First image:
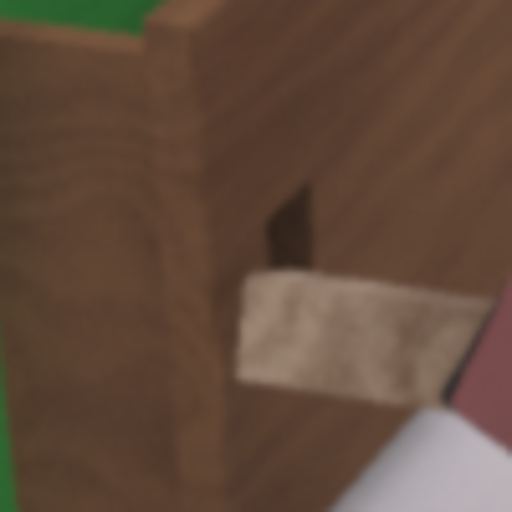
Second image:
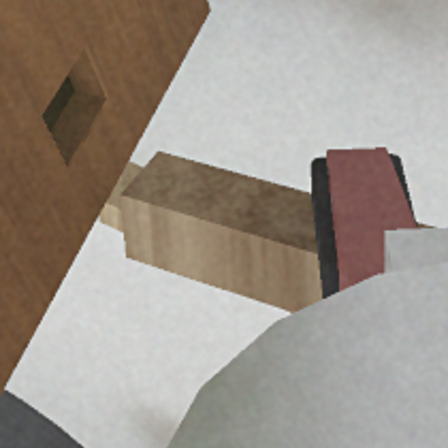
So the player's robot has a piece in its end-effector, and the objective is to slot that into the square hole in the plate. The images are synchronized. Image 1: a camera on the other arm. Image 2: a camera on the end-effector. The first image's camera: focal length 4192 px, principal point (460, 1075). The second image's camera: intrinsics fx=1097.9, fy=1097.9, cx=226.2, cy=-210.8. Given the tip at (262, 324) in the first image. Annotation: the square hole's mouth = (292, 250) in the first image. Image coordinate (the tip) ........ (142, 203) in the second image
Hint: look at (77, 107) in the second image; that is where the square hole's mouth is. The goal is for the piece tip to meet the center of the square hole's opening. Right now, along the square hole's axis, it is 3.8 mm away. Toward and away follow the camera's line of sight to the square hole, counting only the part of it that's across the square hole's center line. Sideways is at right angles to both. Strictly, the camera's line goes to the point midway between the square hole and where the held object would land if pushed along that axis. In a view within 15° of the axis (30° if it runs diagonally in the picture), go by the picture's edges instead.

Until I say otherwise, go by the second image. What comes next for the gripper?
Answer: Turn the piece 21° anticlockwise, as seen from its tail end. Shift the piece 7.2 mm toward the top of the picture and 12.1 mm nearer to the camera. Then push it straight in.
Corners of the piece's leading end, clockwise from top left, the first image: (245, 276), (287, 269), (278, 370), (236, 379)
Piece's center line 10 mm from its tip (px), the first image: (382, 342)
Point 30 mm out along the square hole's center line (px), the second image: (363, 182)
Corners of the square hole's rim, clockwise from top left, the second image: (86, 47), (108, 99), (68, 166), (43, 115)
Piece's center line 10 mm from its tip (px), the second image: (227, 228)
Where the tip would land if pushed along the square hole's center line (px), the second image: (111, 193)
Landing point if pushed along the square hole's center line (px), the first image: (216, 317)
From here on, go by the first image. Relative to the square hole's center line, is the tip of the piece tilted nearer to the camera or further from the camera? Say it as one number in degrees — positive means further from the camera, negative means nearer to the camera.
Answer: 0
